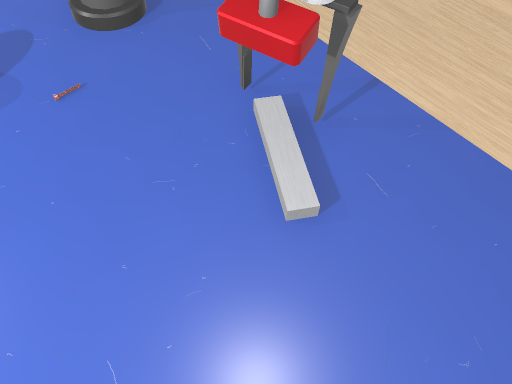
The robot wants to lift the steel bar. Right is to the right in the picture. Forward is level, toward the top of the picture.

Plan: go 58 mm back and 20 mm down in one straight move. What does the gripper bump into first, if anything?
The table
